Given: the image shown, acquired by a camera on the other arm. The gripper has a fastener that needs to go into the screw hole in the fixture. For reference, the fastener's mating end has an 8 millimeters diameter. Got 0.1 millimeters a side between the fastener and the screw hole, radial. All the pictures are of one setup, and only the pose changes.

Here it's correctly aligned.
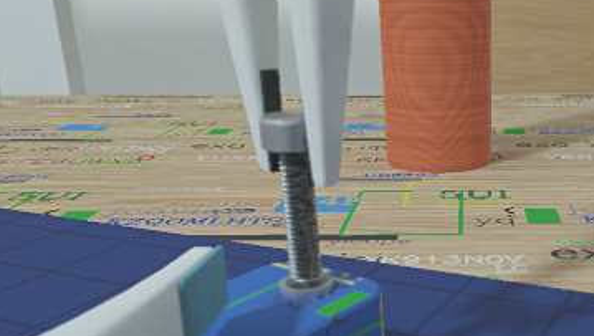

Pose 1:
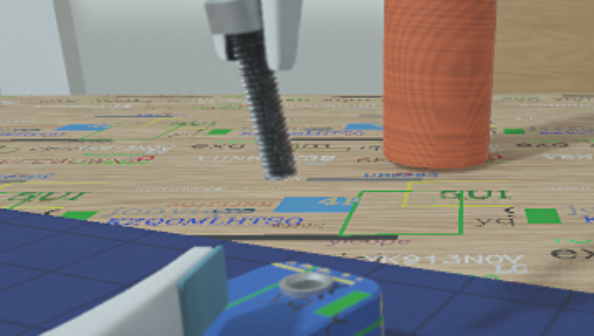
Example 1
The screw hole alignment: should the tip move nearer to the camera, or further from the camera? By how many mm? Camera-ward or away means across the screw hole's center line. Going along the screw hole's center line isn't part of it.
2.2 mm further

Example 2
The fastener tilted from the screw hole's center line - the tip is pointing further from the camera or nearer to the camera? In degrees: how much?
0 degrees
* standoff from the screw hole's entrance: 27.4 mm

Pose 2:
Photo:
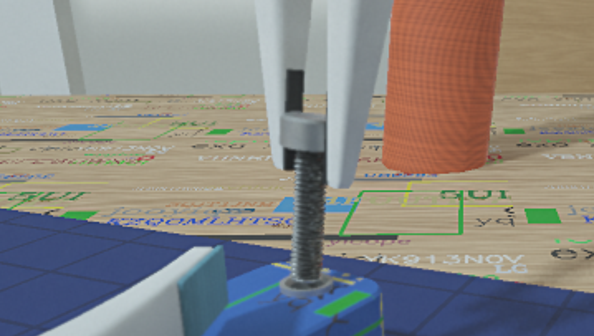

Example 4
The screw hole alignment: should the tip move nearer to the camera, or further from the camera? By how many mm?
0.1 mm further

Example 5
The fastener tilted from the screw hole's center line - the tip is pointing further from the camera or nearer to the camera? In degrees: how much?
2 degrees nearer
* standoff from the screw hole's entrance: 0.9 mm

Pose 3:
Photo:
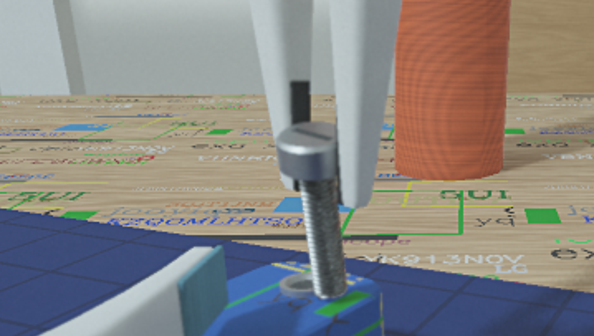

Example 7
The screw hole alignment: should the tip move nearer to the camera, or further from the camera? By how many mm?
9.5 mm further

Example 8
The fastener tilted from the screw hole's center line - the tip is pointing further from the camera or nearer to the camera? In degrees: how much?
12 degrees further
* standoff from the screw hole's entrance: 0.9 mm

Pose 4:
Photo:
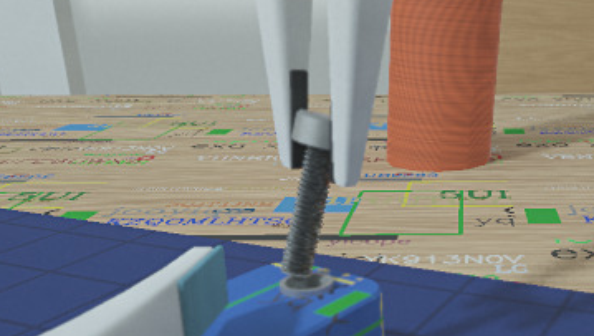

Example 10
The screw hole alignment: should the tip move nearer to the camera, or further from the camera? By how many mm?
3.5 mm nearer

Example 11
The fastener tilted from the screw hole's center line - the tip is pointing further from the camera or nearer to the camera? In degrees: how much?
4 degrees nearer
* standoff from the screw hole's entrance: 1.2 mm

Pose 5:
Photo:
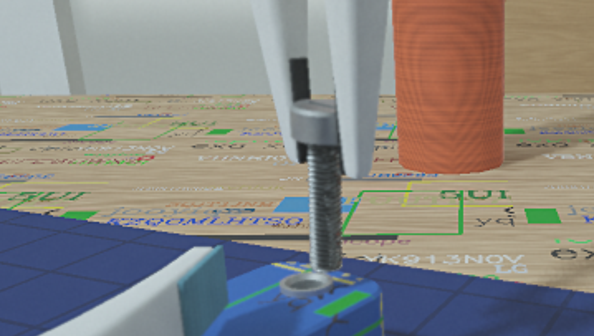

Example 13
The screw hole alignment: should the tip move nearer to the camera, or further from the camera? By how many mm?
1.8 mm further

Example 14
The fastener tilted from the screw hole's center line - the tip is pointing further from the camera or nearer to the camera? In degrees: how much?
4 degrees further
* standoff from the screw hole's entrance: 4.1 mm

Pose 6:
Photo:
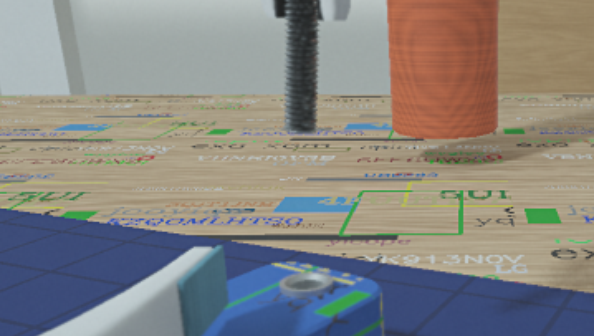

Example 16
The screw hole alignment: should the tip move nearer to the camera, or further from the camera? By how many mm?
4.2 mm nearer

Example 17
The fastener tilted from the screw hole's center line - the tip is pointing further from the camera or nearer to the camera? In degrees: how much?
3 degrees further
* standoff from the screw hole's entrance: 36.6 mm

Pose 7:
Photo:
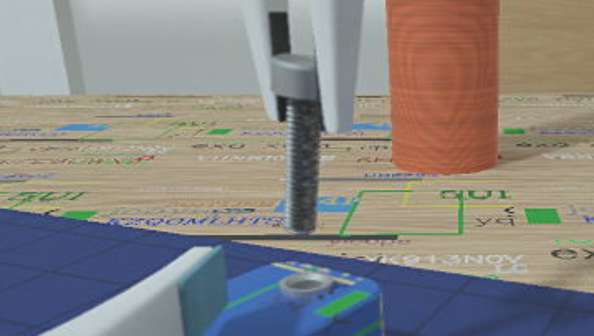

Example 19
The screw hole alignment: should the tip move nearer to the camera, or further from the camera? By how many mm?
1.5 mm further

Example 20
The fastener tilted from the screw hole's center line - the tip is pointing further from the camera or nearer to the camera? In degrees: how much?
5 degrees further
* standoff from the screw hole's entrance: 14.2 mm
